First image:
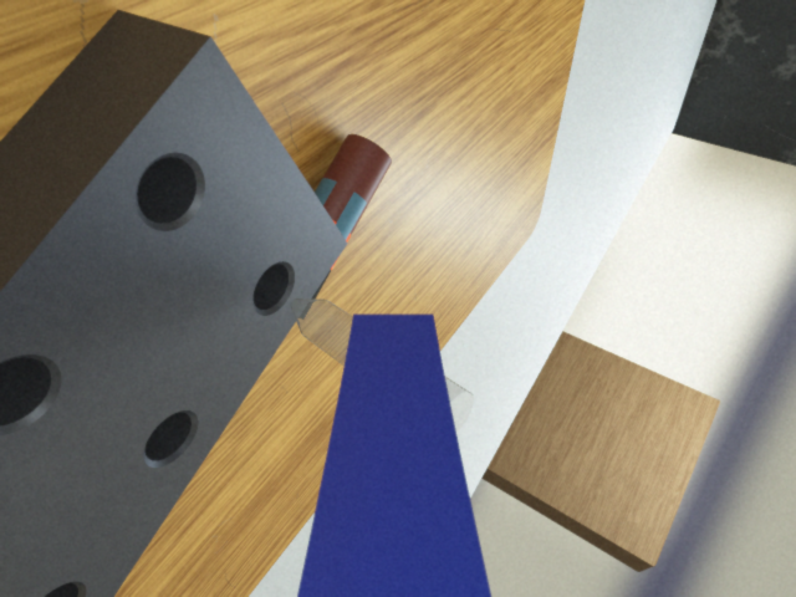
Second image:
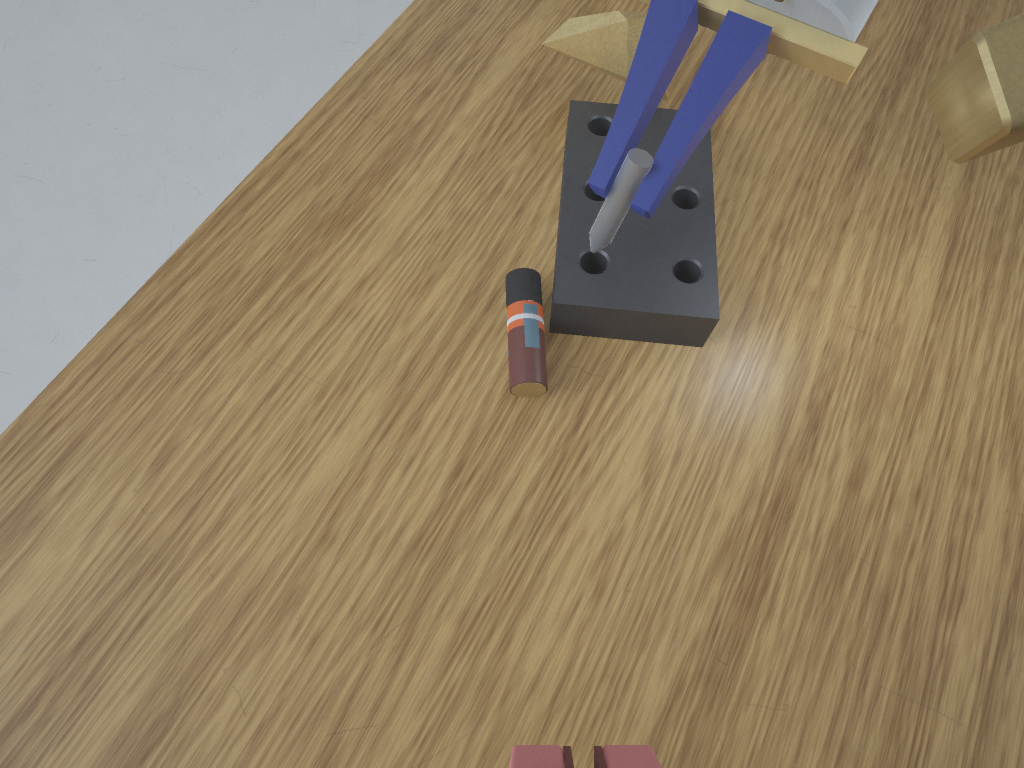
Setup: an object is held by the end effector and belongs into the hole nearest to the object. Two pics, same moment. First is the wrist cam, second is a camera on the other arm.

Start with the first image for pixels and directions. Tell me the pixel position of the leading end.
[294, 303]
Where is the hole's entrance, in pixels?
[274, 288]
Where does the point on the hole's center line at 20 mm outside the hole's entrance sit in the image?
[349, 328]
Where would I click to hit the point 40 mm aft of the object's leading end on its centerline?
[437, 402]
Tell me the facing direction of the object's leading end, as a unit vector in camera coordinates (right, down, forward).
[-0.69, -0.40, 0.60]
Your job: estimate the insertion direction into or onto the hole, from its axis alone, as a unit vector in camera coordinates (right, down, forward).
[-0.82, -0.39, 0.41]
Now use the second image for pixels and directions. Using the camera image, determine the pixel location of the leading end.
[593, 251]
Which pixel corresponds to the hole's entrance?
[594, 261]
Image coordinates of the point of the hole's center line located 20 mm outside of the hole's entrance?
[602, 227]
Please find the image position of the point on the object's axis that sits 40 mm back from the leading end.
[635, 167]
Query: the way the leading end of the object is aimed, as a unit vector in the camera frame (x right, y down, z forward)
[-0.24, 0.50, 0.84]
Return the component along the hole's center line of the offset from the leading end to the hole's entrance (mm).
5 mm
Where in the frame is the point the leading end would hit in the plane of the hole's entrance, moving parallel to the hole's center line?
[591, 259]
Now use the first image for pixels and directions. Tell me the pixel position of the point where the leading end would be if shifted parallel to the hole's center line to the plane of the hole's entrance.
[275, 293]
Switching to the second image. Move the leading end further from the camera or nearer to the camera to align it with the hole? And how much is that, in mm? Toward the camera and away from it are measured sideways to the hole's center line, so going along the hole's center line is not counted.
0 mm
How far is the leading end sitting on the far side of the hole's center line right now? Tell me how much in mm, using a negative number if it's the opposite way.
0
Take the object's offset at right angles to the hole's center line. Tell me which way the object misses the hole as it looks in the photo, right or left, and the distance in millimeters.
Left, 1 millimeter
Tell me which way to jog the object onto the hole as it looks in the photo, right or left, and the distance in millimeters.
Right, 1 millimeter
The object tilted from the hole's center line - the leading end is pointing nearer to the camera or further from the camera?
nearer
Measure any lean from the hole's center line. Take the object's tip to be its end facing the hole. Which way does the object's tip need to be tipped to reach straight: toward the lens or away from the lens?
Away from the lens, by 8°.
